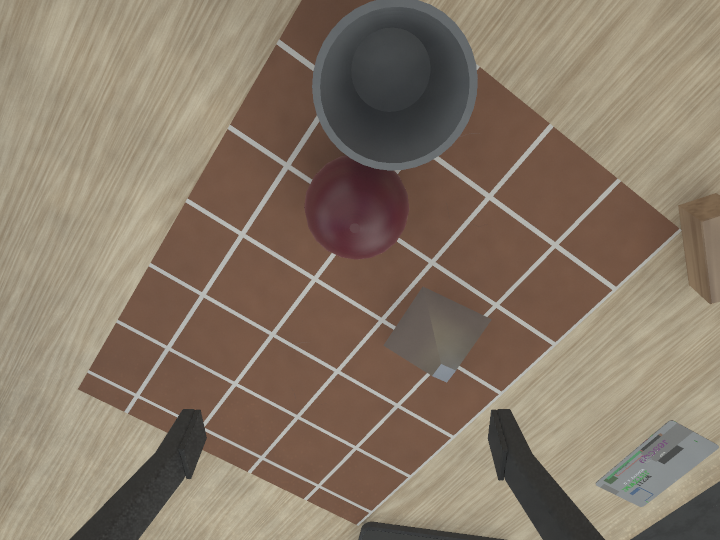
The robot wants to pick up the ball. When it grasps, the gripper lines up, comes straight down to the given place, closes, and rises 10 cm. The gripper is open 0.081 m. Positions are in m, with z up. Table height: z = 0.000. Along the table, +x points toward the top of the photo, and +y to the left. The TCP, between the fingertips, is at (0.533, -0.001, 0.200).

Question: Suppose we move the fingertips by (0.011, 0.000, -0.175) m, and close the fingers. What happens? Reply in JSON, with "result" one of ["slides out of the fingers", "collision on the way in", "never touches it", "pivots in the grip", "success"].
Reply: {"result": "success"}

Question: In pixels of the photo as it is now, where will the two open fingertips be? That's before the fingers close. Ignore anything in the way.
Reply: (289, 188) and (431, 185)

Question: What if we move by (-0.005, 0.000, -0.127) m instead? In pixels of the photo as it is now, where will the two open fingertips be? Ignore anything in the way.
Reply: (278, 249) and (439, 247)
